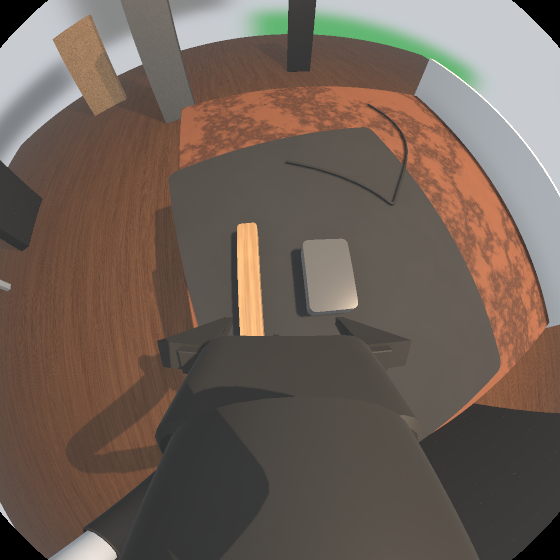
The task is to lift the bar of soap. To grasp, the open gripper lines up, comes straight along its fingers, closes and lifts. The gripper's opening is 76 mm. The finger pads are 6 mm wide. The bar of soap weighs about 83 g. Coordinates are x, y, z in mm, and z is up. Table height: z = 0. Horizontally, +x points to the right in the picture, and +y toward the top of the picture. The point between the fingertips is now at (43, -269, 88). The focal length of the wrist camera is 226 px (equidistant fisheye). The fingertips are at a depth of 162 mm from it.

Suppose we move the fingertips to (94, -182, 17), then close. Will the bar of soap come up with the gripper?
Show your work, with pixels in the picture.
Open fingertips: (294, 252) and (357, 253)
Their height above the table: 17 mm
Way in: clear.
The fingers overlap it by 10 mm from their tips.
Width at the pads: 53 mm
Once gripped, the pads press on it head-on.
Weight: about 83 g
Center of mass: (328, 276)
The pads can hold that.
Answer: Yes
